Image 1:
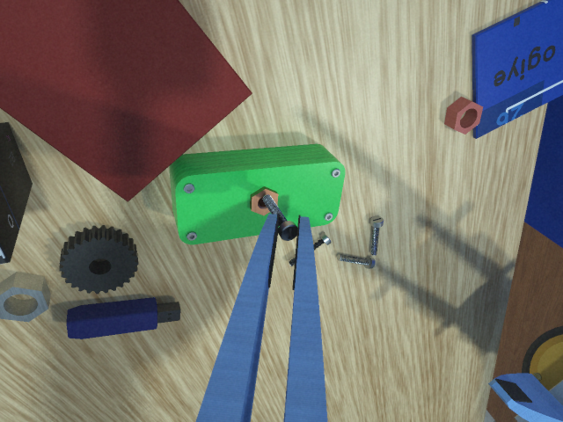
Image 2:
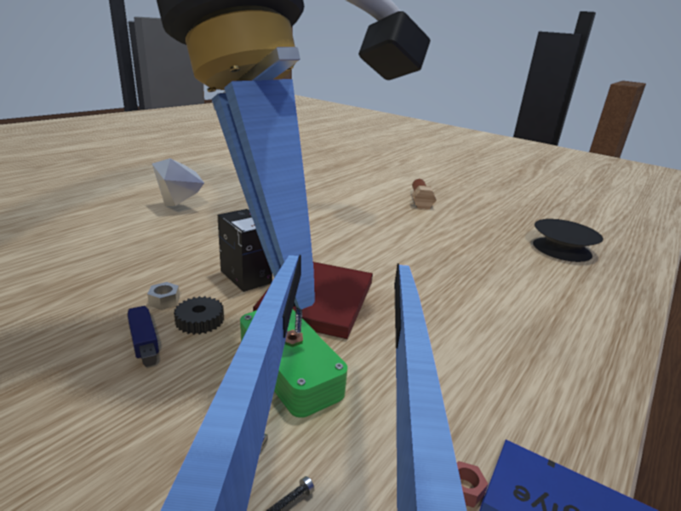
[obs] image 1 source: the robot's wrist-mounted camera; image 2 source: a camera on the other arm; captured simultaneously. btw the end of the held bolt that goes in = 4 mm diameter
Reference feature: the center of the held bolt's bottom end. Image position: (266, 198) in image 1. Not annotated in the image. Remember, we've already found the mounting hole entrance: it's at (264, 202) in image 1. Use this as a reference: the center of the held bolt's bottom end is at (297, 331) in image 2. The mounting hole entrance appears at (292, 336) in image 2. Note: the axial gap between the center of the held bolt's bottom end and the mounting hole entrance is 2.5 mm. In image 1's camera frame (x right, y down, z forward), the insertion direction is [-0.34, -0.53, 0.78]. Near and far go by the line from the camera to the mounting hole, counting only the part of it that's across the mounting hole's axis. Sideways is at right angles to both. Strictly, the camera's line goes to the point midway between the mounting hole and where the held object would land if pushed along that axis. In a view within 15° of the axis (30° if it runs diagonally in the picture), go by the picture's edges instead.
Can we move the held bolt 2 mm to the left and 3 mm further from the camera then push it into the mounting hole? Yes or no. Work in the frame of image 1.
Yes. It's already straight, so go ahead.
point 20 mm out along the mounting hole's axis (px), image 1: (279, 228)
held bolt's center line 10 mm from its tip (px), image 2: (298, 317)
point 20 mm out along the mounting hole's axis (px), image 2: (293, 308)
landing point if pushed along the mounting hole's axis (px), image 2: (297, 334)
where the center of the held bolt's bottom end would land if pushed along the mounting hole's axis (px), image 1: (265, 195)

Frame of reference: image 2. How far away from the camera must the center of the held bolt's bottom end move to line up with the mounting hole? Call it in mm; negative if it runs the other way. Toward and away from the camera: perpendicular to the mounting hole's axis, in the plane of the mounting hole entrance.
-2

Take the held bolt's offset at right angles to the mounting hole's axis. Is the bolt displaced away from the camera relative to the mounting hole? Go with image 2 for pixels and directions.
Yes
